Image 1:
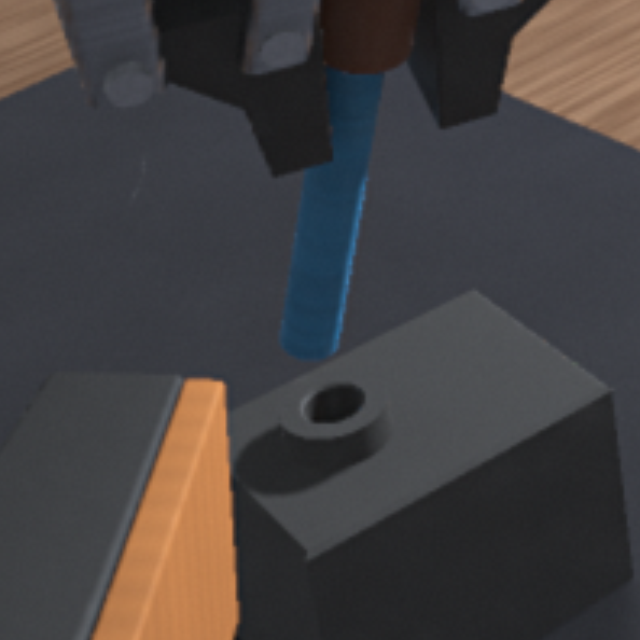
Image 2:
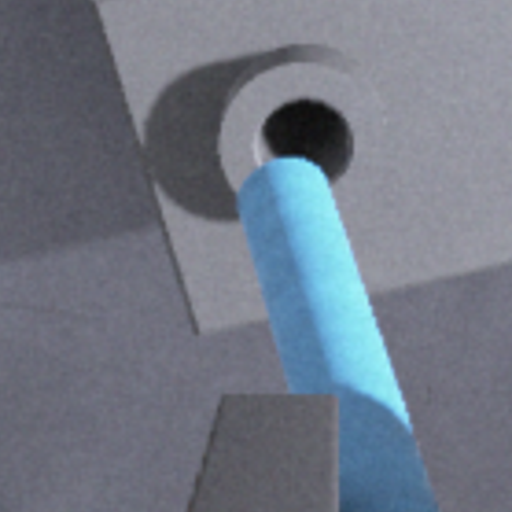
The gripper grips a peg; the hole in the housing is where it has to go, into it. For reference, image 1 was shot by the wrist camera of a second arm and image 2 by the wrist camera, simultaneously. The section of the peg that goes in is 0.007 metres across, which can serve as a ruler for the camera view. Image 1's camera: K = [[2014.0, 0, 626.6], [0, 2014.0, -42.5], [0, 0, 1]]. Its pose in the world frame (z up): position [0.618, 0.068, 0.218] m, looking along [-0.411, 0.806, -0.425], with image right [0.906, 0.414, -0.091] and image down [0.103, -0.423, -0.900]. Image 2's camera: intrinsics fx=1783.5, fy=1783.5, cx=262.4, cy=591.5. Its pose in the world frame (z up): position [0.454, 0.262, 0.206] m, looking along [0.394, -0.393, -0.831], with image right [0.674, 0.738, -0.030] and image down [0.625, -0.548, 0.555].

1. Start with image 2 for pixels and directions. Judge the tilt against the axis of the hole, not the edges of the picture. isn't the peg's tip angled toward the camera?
yes
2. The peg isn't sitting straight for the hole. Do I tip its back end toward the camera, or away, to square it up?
Toward
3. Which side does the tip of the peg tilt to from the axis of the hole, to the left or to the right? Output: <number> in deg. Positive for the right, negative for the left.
-12
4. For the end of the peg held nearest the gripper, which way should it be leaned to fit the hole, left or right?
left
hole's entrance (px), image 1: (332, 402)
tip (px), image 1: (308, 339)
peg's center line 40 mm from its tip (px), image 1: (351, 77)
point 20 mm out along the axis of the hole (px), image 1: (306, 265)
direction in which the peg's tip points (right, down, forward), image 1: [-0.20, 0.81, 0.55]
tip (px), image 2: (282, 197)
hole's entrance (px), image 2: (303, 146)
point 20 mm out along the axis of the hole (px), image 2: (300, 244)
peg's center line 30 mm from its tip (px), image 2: (369, 474)
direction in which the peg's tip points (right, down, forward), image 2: [-0.18, -0.74, 0.65]
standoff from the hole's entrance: 10 mm
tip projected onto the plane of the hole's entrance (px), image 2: (285, 150)
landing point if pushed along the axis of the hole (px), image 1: (322, 408)
